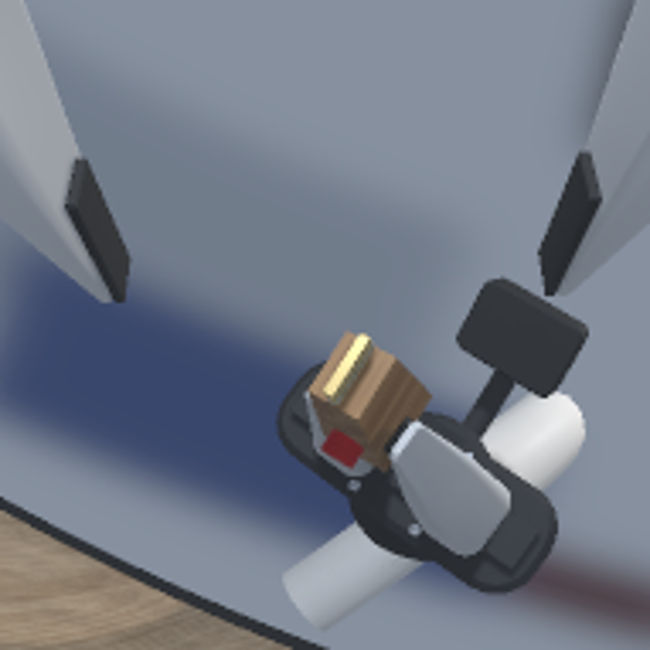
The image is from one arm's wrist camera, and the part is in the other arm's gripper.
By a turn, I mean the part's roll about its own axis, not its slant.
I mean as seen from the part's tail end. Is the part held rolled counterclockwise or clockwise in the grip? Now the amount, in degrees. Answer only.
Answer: Clockwise, 5°

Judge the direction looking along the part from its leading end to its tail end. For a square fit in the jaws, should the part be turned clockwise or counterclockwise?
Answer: Clockwise

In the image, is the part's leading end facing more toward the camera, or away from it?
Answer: Toward
